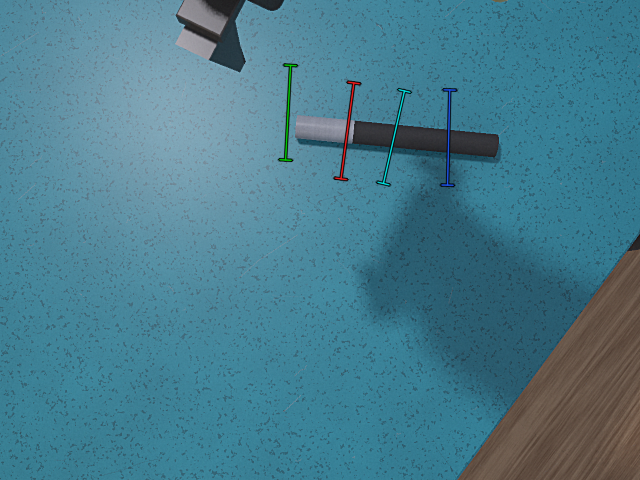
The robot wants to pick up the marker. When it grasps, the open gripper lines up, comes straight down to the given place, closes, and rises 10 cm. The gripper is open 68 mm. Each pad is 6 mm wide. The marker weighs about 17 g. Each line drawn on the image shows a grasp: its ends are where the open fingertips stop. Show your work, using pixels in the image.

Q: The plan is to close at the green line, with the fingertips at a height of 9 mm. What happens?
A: Open fingertips: (285, 160) and (290, 65)
Way in: clear.
Between the pads: nothing. They close 3 mm to the side of it.
Answer: The fingers miss it, and close on air.
